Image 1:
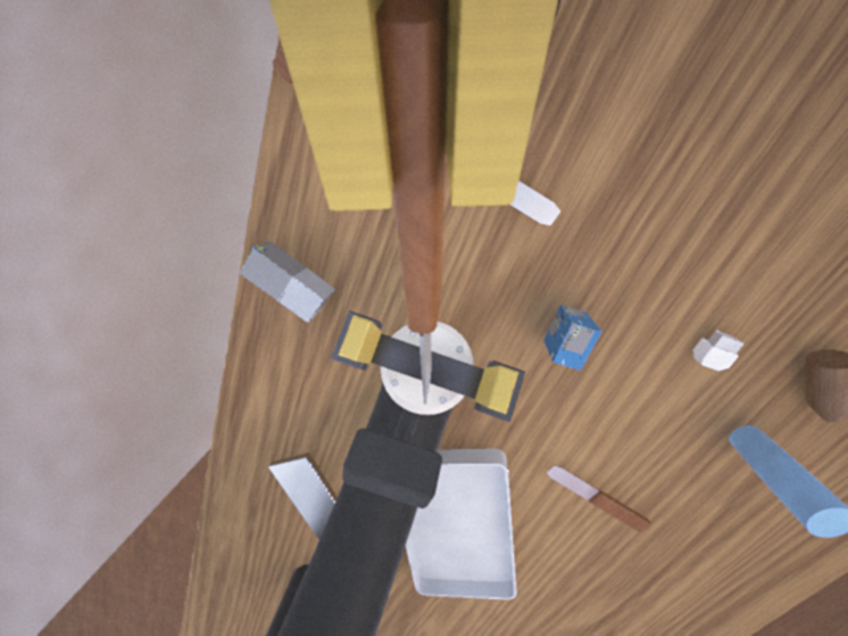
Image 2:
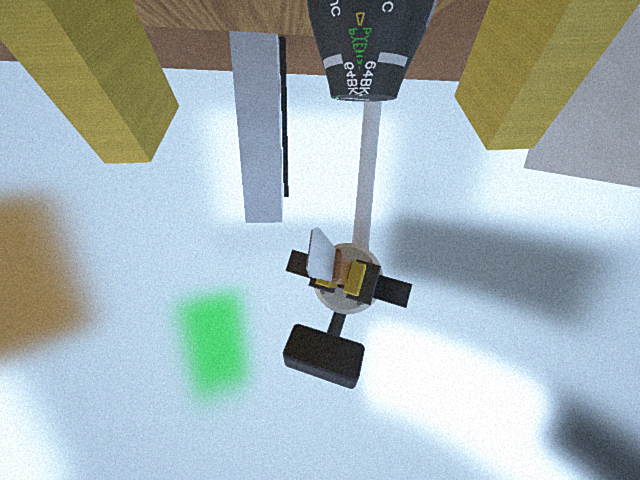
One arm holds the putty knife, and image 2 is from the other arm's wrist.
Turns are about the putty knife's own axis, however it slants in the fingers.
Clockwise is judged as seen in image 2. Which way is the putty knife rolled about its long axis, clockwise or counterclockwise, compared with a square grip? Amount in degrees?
9° counterclockwise
